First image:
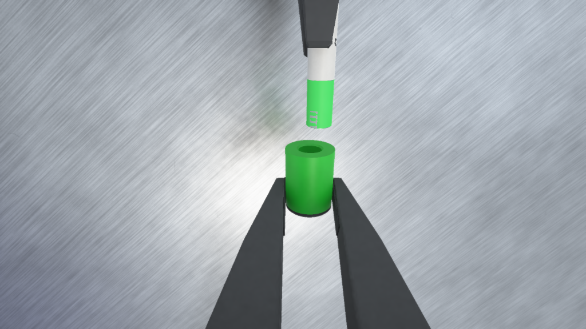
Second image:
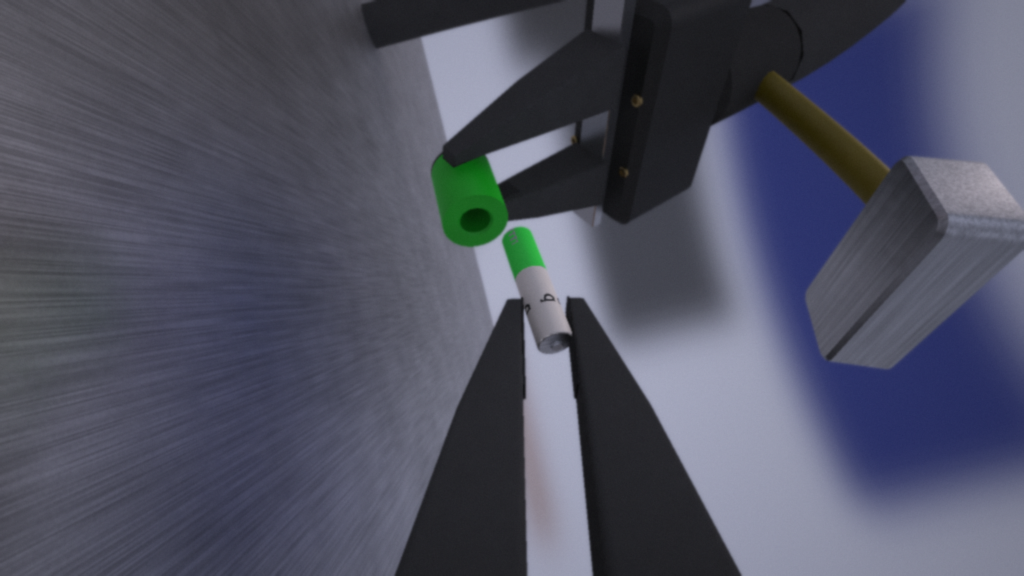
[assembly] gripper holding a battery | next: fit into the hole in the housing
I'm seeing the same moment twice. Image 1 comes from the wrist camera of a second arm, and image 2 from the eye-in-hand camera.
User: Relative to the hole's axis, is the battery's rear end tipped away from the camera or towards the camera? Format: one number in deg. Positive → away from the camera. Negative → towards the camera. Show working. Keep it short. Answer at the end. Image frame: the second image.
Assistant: If it were straight, the battery would be seen about 45° from end-on
It's seen about 45° from end-on
Its rear end leans 45 - 45 = 0°
Final answer: 0

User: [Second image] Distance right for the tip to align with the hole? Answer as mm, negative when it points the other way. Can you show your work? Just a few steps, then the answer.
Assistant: Tip at [516, 237], hole at [475, 222]
Gap along the axis ≈ 14.5 mm
Pushed straight in, it lands at [506, 210]
Its miss has a component of 33.1 px right
Scale that way ≈ 2.82 px/mm
Offset = 33.1 / 2.82 = 11.7 mm
Final answer: -11.7

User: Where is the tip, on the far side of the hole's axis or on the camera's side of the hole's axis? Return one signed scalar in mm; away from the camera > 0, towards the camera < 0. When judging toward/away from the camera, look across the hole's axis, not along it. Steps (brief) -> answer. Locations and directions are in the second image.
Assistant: The second image: tip at [516, 237], hole at [475, 222]
The first image: tip at [318, 125], hole at [310, 148]
Let g be the gap along the axis, d the offset away from the second image's camera, and s the offset to the right in the second image
s ≈ 11.8 mm
In the second image it looks 8.8 mm out along the axis: 0.66 g + 0.75 d - 0.04 s = 8.8
In the first image it looks 9.5 mm out along the axis: 0.93 g - 0.09 d - 0.35 s = 9.5
Solving: g = 14.6 mm, d = -0.5 mm
Final answer: -0.5

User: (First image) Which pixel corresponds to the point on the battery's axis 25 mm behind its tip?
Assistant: [321, 61]

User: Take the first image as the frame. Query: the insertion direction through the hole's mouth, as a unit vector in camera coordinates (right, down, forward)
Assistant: [0.00, 0.91, 0.41]

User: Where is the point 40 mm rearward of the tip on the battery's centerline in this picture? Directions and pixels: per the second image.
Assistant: [551, 332]

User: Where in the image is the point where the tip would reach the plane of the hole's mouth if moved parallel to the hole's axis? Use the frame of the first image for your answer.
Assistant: [317, 157]

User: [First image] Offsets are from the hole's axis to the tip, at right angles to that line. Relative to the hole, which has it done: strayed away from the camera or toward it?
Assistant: toward

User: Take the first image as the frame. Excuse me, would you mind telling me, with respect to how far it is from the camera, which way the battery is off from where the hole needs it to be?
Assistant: Too near the camera
